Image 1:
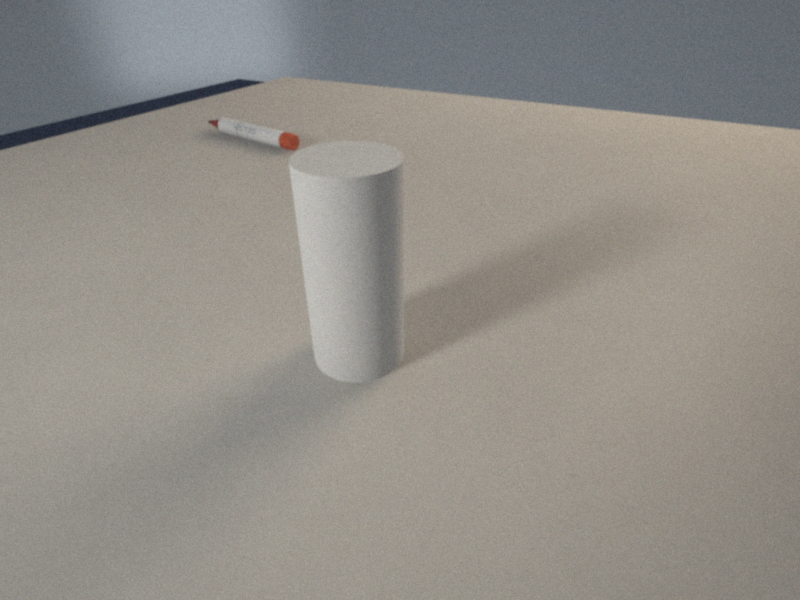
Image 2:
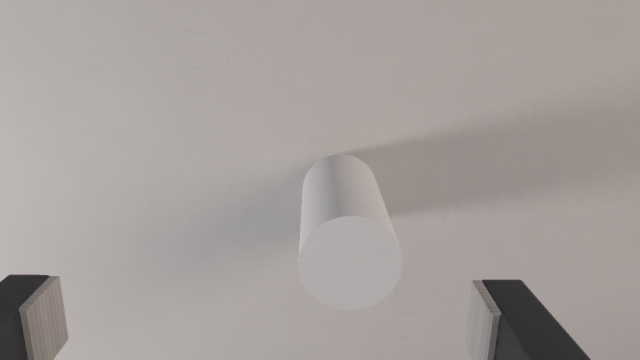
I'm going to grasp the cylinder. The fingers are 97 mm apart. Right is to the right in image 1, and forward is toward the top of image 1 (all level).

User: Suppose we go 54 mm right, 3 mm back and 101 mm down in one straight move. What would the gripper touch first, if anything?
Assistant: Nothing
